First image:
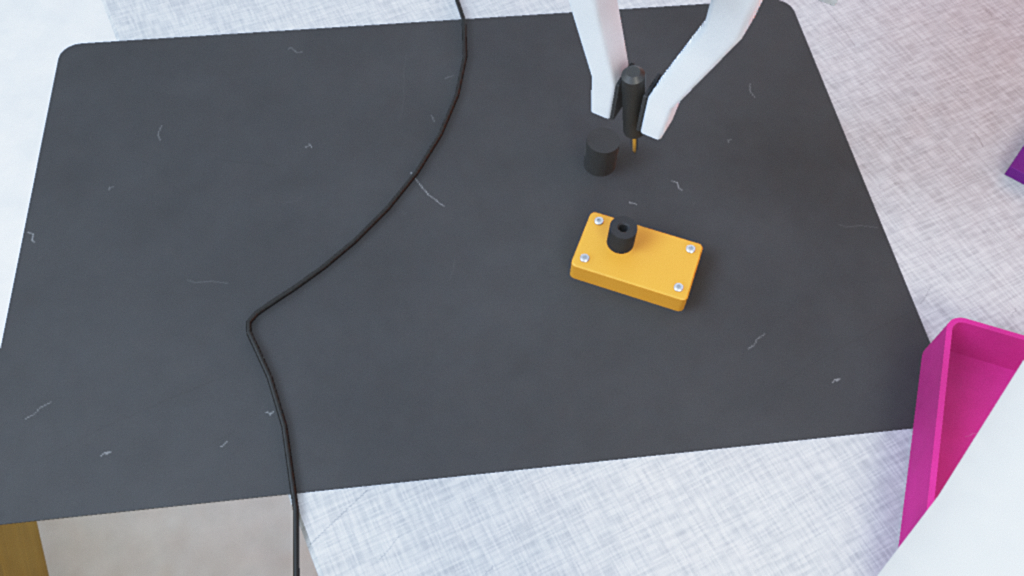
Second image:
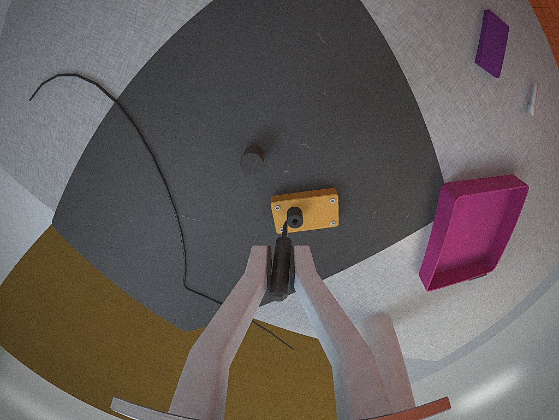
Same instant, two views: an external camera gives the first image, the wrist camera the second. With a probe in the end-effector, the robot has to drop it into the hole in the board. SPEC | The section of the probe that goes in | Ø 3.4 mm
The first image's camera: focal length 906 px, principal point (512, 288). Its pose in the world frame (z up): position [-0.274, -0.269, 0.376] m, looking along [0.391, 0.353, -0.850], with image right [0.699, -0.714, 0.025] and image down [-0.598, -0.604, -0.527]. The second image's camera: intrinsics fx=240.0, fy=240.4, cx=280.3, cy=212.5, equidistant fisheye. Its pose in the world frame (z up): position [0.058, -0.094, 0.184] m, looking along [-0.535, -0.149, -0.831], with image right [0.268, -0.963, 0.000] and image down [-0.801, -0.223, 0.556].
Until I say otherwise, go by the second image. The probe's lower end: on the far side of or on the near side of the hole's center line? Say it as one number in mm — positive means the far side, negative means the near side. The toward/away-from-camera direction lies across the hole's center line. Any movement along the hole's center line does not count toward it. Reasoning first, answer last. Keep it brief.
The second image: tip at (286, 220), hole at (295, 221)
The first image: tip at (634, 153), hole at (623, 227)
Let g be the gap along the axis, d the offset away from the second image's camera, and s the offset to the right in the second image
s ≈ -6.6 mm
In the second image it looks -1.5 mm out along the axis: 0.59 g + 0.81 d + 0.02 s = -1.5
In the first image it looks 34.4 mm out along the axis: 0.6 g - 0.79 d - 0.15 s = 34.4
Solving: g = 27.3 mm, d = -21.6 mm
Final answer: -21.6
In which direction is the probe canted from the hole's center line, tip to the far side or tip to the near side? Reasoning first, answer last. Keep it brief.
If it were straight, the probe would be seen about 36° from end-on
It's seen about 45° from end-on
Its back end leans 45 - 36 = 9° to the far side, so its tip points to the near side
Final answer: Near side
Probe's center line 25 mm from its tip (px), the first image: (634, 121)
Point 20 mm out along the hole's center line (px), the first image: (629, 201)
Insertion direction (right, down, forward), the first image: [-0.02, 0.53, 0.85]
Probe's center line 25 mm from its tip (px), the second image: (283, 249)
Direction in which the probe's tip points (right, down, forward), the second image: [0.09, -0.68, 0.73]
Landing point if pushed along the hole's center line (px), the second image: (285, 199)
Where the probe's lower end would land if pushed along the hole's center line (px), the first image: (626, 190)
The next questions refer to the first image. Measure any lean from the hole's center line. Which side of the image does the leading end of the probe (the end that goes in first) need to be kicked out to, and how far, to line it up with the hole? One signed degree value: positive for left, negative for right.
7°
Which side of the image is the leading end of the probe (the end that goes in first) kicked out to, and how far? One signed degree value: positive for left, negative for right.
-7°
